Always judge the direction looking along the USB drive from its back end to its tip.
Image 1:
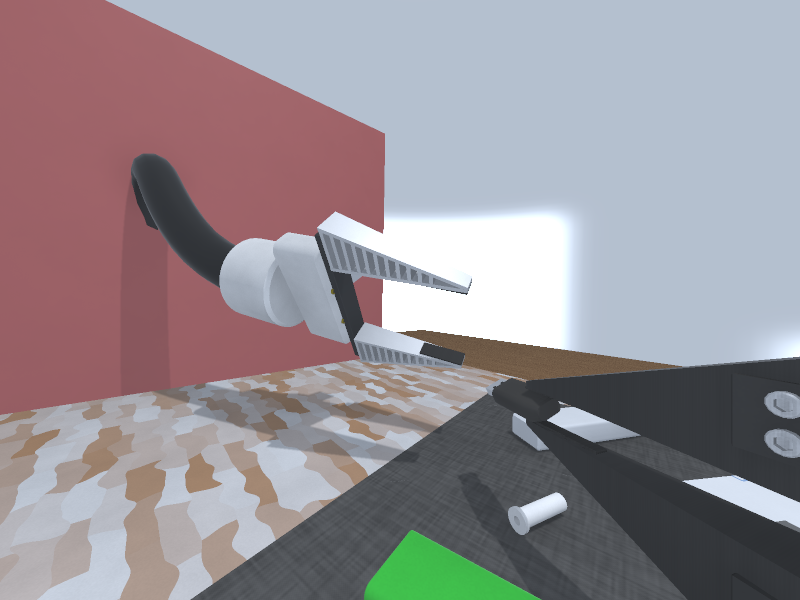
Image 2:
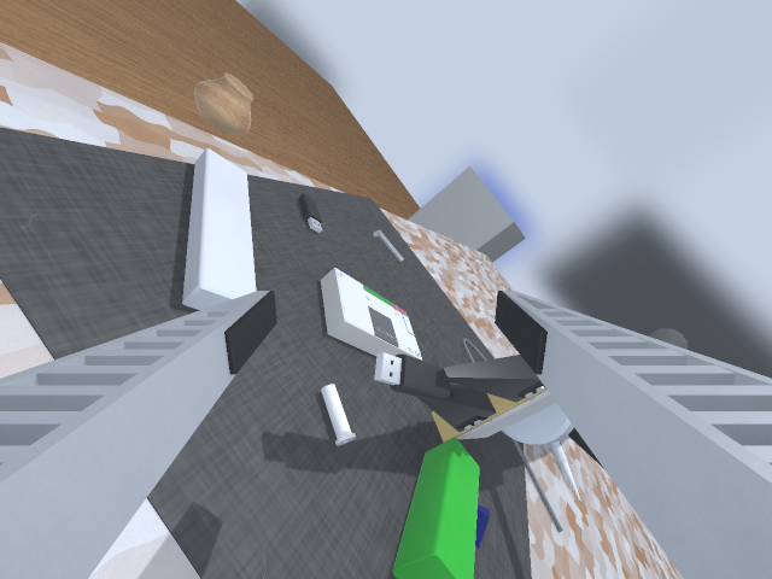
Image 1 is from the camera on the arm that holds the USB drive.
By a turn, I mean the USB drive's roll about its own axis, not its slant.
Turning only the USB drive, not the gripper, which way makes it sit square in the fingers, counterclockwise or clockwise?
clockwise
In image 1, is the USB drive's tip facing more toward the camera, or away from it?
away
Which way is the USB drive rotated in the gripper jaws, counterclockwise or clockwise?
counterclockwise
